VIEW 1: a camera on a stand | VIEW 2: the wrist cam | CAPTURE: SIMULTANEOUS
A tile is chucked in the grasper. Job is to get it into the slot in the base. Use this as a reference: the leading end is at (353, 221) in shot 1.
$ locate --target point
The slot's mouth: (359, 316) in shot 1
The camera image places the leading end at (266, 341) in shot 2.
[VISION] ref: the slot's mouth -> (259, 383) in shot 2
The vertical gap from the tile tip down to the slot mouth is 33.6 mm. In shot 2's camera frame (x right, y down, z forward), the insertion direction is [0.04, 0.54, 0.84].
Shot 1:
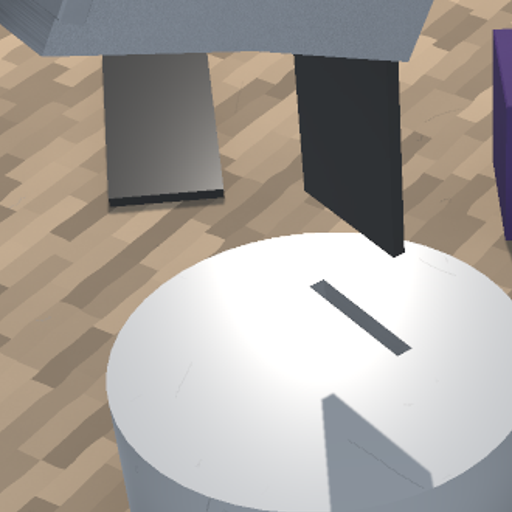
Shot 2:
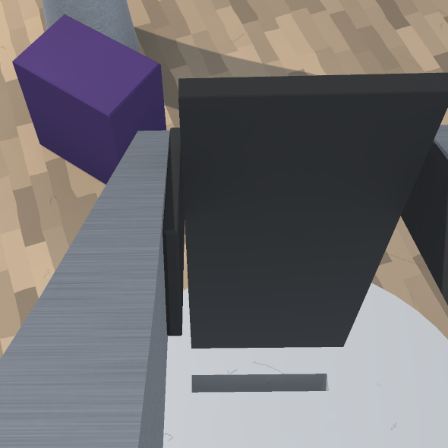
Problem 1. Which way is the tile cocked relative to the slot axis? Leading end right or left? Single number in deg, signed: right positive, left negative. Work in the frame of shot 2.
0
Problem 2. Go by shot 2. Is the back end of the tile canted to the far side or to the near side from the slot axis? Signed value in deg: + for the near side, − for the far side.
0
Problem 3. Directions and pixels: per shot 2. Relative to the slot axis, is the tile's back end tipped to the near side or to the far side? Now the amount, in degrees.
0°
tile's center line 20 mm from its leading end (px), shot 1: (350, 161)
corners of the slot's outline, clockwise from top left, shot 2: (191, 375), (326, 373), (328, 391), (191, 392)
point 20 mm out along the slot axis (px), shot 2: (263, 359)
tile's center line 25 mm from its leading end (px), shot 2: (274, 300)
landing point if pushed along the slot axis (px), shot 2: (259, 382)
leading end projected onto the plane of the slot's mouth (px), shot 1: (359, 316)
